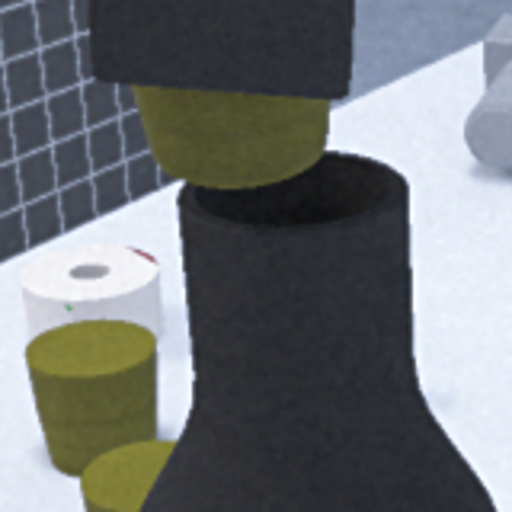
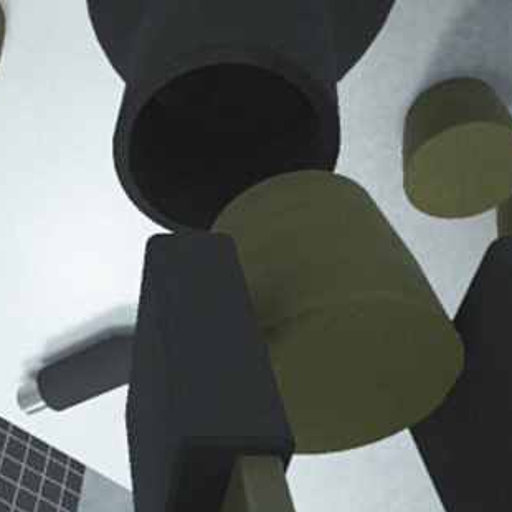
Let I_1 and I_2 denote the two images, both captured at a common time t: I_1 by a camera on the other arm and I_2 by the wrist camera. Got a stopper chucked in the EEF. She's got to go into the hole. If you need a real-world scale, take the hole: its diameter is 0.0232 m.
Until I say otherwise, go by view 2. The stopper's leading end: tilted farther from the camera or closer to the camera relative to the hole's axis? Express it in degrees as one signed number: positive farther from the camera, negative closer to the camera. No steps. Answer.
-2

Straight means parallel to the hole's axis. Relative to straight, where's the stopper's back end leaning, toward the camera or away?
It's leaning away from the camera.

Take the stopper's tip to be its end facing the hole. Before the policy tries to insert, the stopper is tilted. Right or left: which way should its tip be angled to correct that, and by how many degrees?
Right, 11 degrees

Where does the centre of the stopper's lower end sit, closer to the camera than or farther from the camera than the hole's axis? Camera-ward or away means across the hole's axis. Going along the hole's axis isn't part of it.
farther

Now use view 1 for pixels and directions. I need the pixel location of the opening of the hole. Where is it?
[293, 188]

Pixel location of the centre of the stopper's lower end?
[240, 141]

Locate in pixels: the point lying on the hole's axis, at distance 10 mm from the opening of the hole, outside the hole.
[287, 106]

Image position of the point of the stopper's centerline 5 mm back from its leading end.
[235, 101]

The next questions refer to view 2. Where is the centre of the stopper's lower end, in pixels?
[290, 241]

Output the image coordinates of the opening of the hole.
[222, 154]

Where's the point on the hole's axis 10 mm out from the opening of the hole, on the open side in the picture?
[217, 203]

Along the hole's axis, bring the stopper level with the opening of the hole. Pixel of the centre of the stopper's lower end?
[290, 194]

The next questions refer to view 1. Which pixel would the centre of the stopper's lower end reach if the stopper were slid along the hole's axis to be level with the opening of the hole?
[246, 219]

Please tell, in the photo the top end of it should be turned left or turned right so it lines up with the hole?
right

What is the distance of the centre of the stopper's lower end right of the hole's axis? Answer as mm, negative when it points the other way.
-6

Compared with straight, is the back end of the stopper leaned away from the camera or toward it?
Toward the camera

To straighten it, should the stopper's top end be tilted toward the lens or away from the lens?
Away from the lens, 11 degrees.
